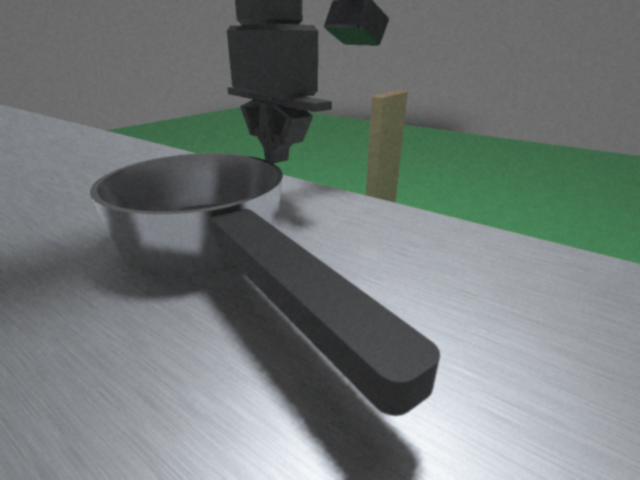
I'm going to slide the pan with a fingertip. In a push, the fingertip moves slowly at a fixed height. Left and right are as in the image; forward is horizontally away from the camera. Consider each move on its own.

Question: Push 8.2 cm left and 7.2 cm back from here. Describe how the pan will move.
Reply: It slides, and turns counterclockwise by about 50° (seen from above).

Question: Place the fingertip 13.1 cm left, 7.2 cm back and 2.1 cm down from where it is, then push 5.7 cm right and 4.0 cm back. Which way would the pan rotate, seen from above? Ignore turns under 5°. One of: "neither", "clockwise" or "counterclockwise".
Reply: counterclockwise

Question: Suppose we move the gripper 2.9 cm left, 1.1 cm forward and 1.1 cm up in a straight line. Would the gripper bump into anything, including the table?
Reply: No.

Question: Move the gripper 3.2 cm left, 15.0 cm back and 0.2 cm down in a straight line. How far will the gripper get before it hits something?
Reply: About 2.7 cm

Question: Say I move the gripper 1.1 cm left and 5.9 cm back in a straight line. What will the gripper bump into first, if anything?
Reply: The pan
